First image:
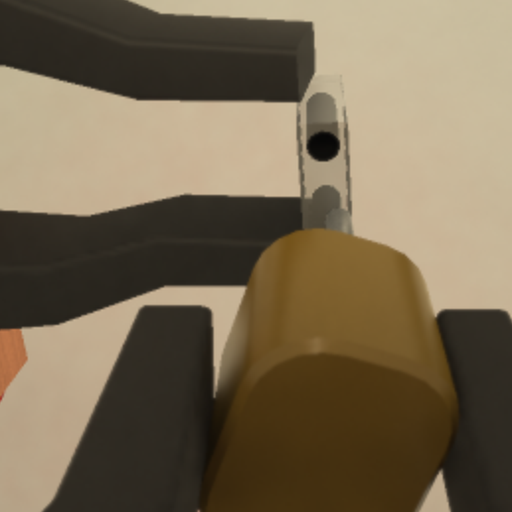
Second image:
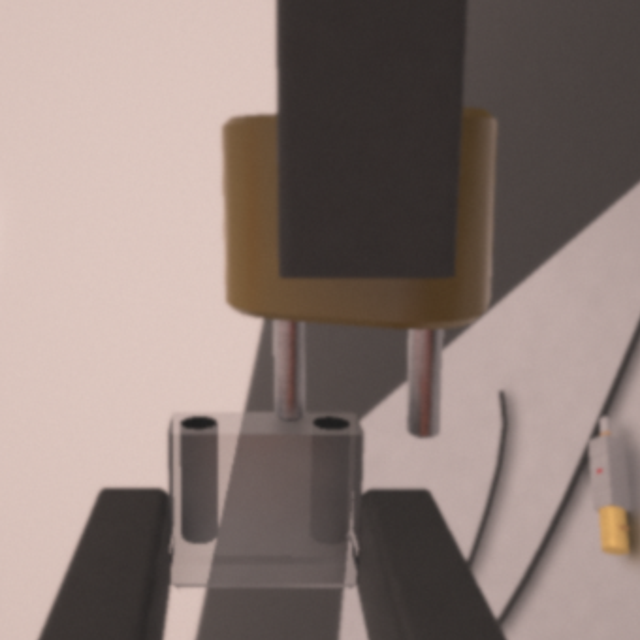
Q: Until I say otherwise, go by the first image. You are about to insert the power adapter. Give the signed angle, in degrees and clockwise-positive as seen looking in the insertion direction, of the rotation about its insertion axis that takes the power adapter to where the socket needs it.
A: -22°
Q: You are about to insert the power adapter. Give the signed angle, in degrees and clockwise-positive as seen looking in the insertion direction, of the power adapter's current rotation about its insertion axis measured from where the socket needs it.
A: +22°
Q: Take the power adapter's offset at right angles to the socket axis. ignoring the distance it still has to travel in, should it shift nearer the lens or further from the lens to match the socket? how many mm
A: nearer the lens, 13 mm
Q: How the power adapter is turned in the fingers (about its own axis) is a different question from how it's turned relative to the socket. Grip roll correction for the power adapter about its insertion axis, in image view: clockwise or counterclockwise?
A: counterclockwise
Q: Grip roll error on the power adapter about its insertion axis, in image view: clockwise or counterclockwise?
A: clockwise
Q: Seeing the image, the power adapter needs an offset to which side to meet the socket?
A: The right
